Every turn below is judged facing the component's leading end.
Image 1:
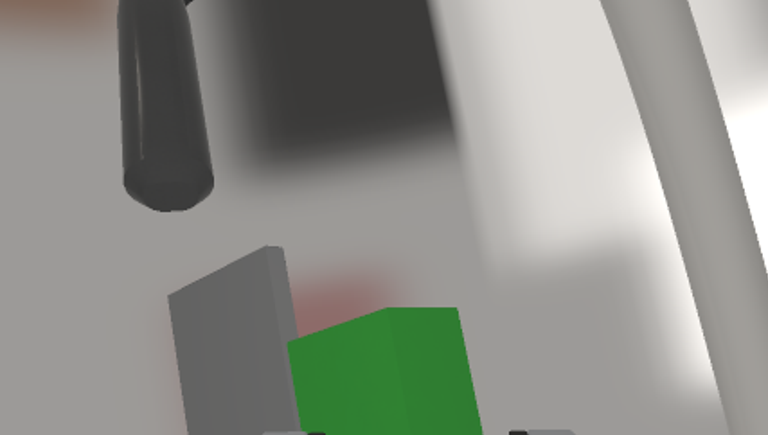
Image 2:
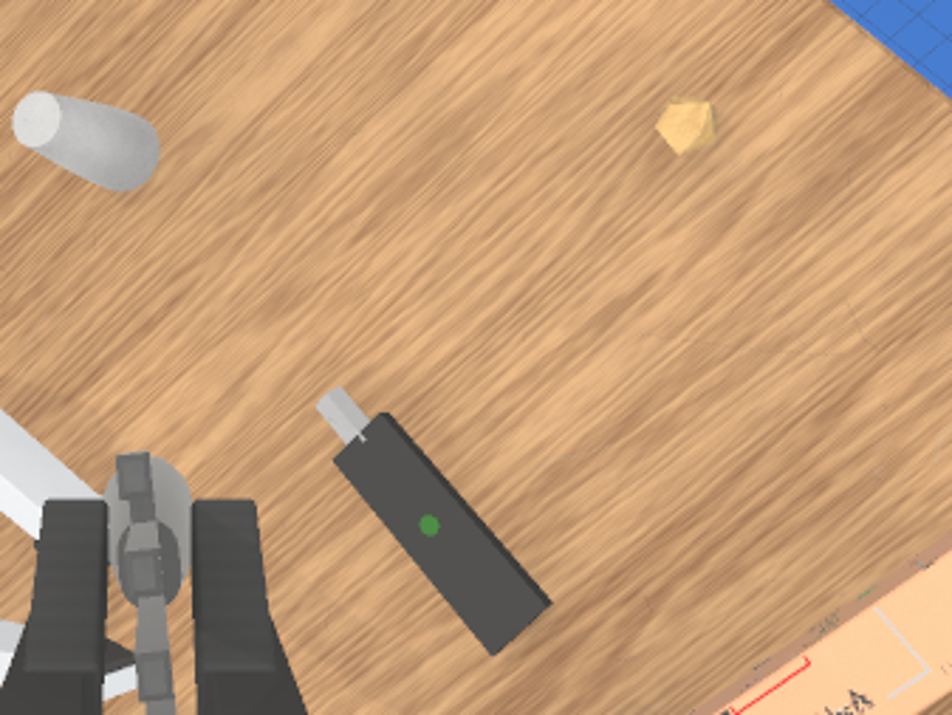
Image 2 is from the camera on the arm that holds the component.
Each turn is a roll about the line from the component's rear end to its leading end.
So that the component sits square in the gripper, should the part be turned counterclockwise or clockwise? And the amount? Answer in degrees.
Counterclockwise, 6 deg
